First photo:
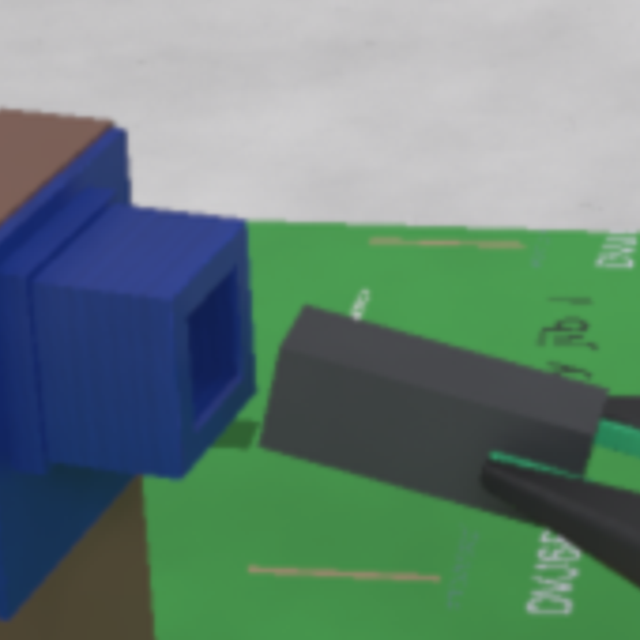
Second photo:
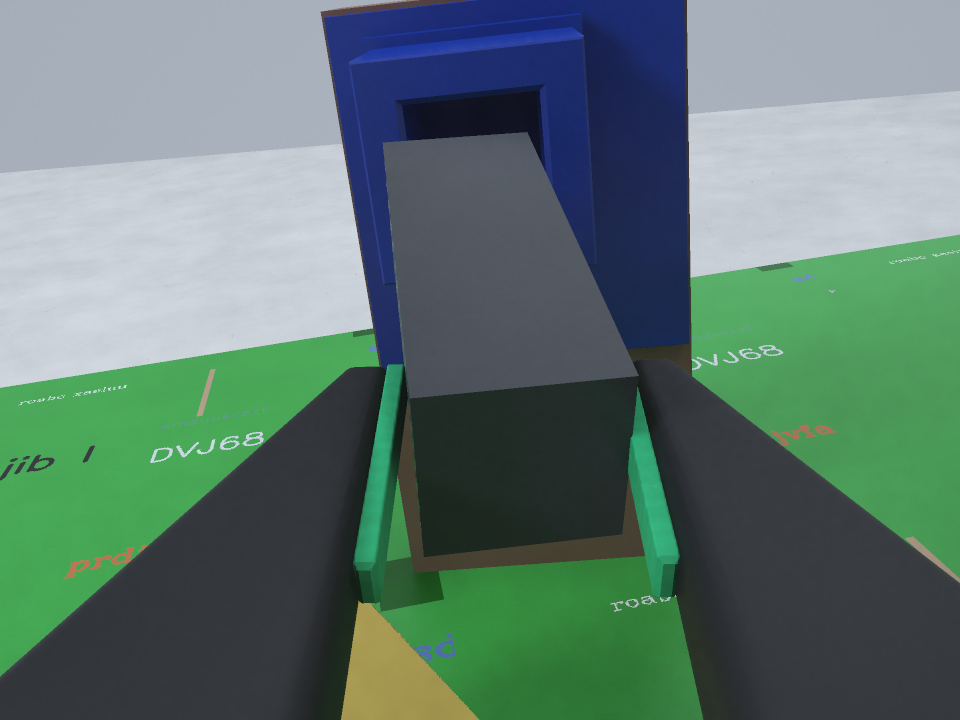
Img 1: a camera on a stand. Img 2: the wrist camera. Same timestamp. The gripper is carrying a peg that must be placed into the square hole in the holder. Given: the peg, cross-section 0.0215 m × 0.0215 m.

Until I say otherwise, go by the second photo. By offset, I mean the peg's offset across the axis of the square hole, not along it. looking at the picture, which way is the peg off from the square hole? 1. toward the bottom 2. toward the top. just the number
1

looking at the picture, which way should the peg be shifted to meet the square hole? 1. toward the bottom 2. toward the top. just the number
2

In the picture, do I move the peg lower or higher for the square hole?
Move it higher in the picture.

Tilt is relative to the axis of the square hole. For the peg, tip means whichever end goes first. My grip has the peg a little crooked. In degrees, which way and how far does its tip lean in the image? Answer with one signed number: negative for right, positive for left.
9°

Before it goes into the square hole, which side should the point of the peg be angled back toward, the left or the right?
It should be angled back toward the right.

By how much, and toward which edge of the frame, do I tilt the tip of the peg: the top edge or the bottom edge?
12° toward the bottom edge

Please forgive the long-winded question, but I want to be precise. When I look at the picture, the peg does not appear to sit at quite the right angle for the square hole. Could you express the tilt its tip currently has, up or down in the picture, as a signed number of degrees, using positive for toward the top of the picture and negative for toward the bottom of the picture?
+12°

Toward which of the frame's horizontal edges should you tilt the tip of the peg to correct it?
Toward the bottom edge

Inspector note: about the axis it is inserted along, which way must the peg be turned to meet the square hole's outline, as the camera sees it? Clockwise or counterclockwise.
counterclockwise

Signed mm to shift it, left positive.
-2.6 mm

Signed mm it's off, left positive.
2.6 mm
